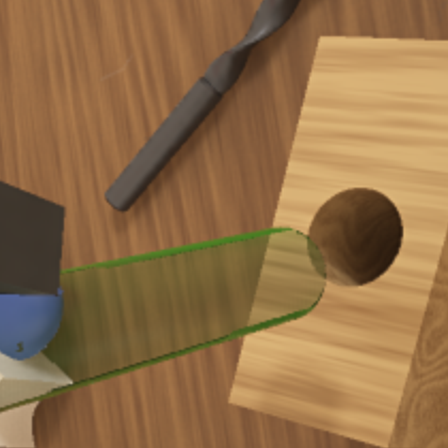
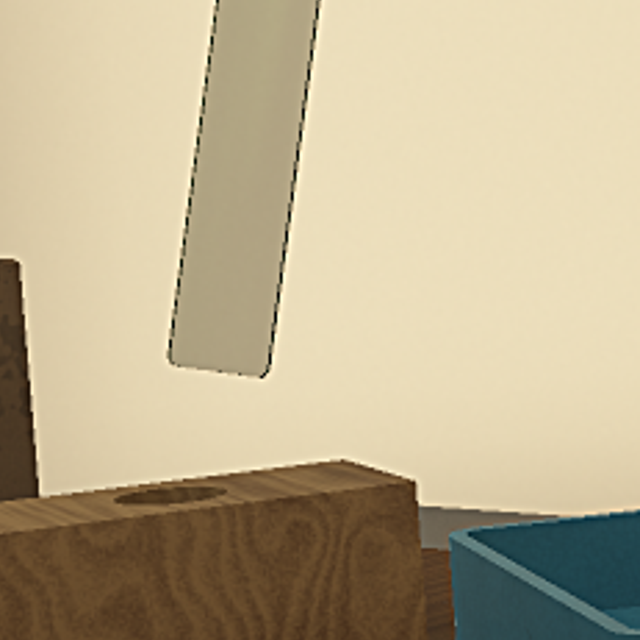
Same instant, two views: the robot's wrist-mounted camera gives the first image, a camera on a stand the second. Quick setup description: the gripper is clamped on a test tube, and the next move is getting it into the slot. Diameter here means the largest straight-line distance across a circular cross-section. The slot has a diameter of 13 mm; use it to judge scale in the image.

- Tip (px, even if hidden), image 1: (285, 273)
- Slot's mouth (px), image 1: (353, 237)
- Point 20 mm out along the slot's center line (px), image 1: (277, 214)
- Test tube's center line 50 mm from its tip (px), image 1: (22, 341)
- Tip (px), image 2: (217, 372)
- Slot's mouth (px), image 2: (170, 495)
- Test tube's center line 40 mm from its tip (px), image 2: (265, 19)
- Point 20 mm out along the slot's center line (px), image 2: (156, 319)
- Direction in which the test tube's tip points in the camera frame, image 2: [-0.14, 0.99, 0.00]
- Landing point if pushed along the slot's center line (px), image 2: (226, 489)
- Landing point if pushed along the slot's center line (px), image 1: (335, 285)
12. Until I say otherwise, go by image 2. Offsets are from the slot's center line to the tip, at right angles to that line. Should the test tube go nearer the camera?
Yes
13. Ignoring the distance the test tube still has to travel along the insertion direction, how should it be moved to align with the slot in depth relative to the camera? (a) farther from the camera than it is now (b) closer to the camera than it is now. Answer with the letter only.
b
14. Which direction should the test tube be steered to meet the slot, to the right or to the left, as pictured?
It should be steered to the left.
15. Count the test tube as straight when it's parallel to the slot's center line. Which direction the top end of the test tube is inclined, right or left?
It is inclined to the right.
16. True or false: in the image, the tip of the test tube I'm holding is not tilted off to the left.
False
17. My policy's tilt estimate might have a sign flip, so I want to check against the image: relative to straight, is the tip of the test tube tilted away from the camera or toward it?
The tip is tilted toward the camera.
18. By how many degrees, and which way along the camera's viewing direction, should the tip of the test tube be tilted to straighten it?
6° away from the camera
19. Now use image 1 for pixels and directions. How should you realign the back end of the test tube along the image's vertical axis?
Tilt it up
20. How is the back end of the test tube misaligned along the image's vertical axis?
Tilted down
